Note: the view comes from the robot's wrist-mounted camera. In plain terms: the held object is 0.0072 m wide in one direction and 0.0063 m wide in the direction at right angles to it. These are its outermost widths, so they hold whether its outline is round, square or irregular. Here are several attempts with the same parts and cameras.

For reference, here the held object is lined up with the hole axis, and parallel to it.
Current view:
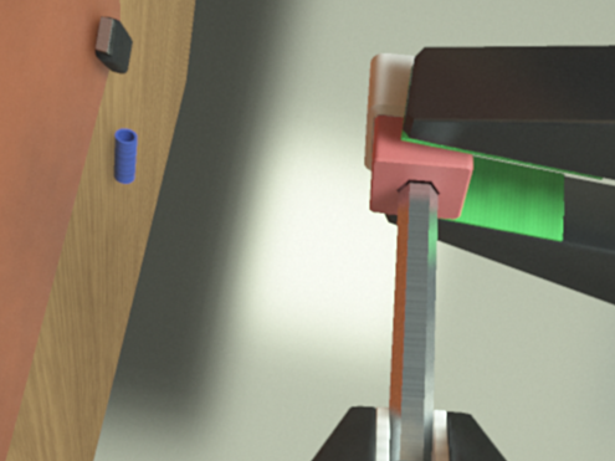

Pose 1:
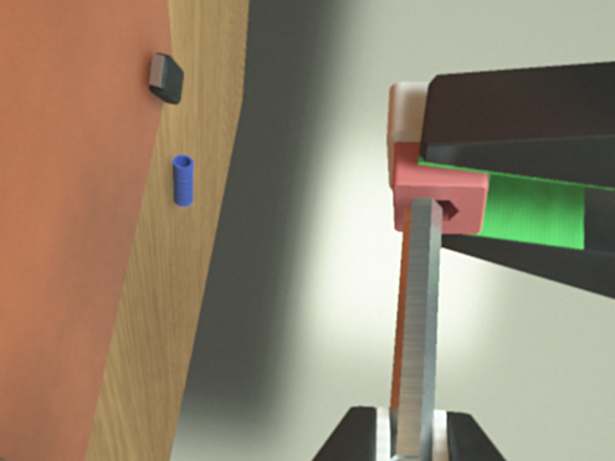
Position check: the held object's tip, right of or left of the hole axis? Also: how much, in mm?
Left, 3.0 mm

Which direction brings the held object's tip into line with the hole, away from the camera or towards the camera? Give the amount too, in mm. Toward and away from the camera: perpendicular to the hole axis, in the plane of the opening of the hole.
Away, 3.0 mm

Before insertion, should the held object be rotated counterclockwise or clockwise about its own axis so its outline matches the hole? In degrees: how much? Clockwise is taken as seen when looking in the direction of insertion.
Clockwise, 3°

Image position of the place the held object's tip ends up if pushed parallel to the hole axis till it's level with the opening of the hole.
(423, 201)

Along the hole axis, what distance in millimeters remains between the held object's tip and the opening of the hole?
1.3 mm

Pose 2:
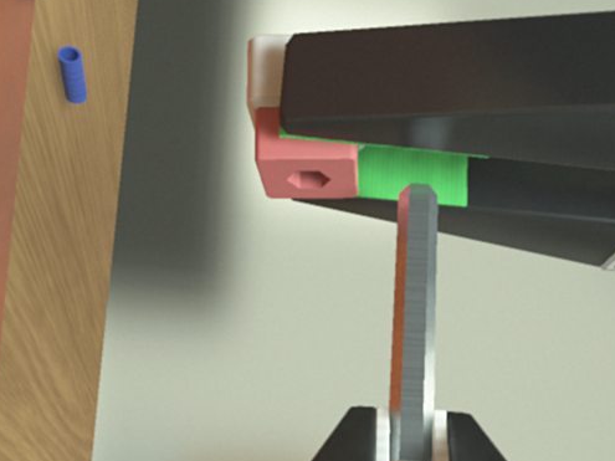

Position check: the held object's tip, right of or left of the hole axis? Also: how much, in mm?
Right, 19.9 mm

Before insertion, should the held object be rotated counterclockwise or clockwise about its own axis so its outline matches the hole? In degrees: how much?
Counterclockwise, 1°

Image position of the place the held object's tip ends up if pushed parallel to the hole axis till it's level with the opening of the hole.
(417, 178)

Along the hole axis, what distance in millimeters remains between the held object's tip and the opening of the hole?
2.8 mm

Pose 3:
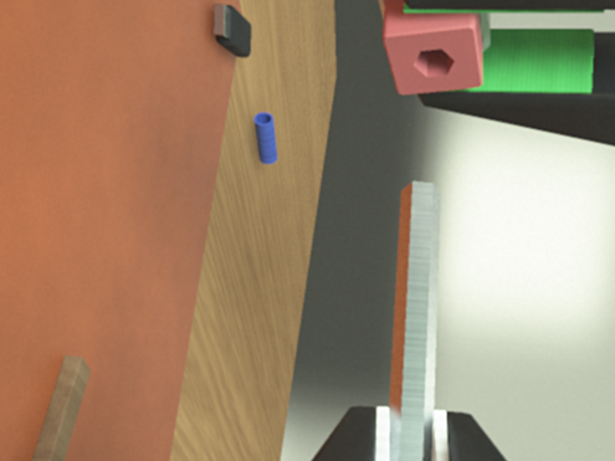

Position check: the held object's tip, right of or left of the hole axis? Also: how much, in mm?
Left, 1.5 mm

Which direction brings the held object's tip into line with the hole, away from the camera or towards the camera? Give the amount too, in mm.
Towards, 0.7 mm

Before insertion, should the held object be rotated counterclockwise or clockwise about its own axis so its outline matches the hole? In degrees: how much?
Counterclockwise, 16°

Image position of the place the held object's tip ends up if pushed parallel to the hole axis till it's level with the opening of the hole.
(426, 65)

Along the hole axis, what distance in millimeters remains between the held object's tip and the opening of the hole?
29.0 mm
